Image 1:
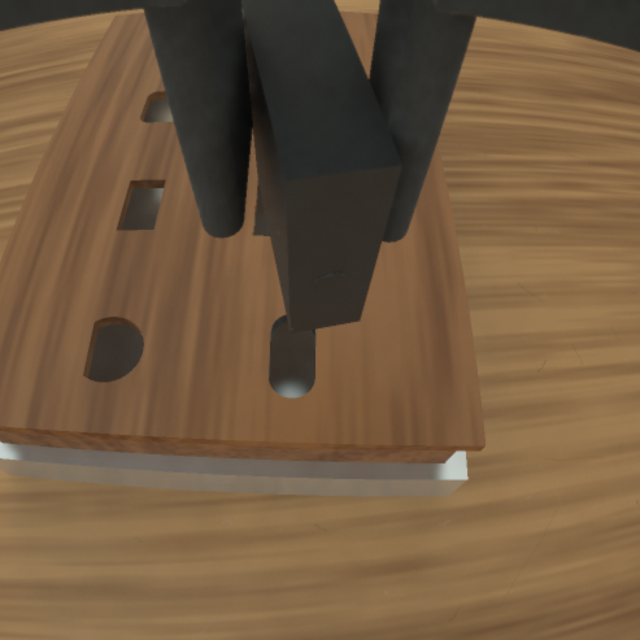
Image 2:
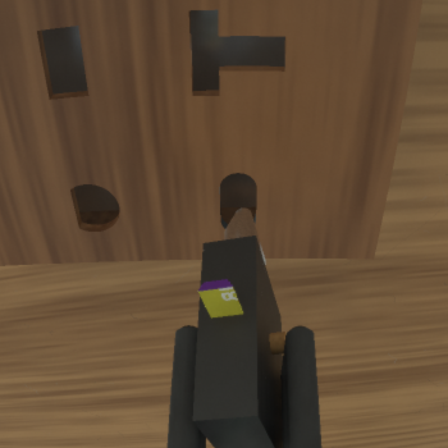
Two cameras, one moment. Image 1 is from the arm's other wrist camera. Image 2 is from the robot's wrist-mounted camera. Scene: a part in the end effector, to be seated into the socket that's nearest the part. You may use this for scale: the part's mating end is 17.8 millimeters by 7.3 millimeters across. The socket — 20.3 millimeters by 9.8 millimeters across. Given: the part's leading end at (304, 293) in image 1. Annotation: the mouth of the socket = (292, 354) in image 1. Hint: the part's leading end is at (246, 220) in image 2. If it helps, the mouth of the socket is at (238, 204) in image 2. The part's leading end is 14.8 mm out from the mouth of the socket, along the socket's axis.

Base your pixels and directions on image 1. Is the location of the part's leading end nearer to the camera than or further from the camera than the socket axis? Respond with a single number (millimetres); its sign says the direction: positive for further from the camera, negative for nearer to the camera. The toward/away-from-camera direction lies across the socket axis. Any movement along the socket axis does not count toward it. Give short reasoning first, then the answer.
Image 1: tip at (304, 293), socket at (292, 354)
Image 2: tip at (246, 220), socket at (238, 204)
Let g be the gap along the axis, d the offset away from image 1's camera, and s the offset to the right in image 1
s ≈ 1.7 mm
In image 1 it looks 12.0 mm out along the axis: 0.47 g + 0.89 d - 0.01 s = 12.0
In image 2 it looks 4.0 mm out along the axis: 0.58 g - 0.81 d + 0.02 s = 4.0
Solving: g = 14.8 mm, d = 5.7 mm
Answer: 5.7

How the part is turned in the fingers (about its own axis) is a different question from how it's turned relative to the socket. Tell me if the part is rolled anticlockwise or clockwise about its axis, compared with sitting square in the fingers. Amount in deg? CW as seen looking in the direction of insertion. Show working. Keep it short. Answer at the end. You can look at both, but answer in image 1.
Across its tip, its midline runs from (295, 294) to (313, 291)
Square in the fingers, that would run from (294, 292) to (313, 293)
So it's rolled about 13° anticlockwise
Answer: anticlockwise, 13 degrees

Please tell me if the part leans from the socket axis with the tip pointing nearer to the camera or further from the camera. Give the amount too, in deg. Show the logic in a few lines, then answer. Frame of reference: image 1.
If it were straight, the part would be seen about 34° from end-on
It's seen about 25° from end-on
Its back end leans 34 - 25 = 9° nearer to the camera, so its tip points further from the camera
Answer: further, 9 degrees

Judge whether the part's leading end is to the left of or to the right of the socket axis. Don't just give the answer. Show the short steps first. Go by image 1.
Tip at (304, 293), socket at (292, 354)
Gap along the axis ≈ 14.8 mm
Pushed straight in, it lands at (301, 331)
Its miss has a component of 7.8 px to the right
Scale that way ≈ 4.64 px/mm
Offset = 7.8 / 4.64 = 1.7 mm
Answer: right

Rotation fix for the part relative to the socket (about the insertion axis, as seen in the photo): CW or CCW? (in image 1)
CW

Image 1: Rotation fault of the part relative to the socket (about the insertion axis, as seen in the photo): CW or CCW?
CCW

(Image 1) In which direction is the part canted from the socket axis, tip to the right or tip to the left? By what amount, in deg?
right, 1 degree
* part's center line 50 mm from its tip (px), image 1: (309, 112)
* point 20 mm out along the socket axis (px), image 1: (294, 302)
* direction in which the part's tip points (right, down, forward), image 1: [0.00, 0.29, 0.96]
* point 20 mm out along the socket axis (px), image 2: (238, 252)
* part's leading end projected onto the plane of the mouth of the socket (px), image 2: (245, 186)

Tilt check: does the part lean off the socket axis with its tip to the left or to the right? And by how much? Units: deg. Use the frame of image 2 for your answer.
right, 1 degree

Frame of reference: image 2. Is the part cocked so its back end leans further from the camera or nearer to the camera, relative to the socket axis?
further

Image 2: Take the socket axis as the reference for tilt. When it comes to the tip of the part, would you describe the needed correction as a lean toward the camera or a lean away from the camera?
Away

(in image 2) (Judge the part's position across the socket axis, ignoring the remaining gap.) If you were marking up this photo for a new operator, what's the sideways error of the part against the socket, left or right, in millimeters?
Right, 1.9 mm

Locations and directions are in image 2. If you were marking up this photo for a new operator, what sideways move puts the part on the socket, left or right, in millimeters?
Left, 1.9 mm
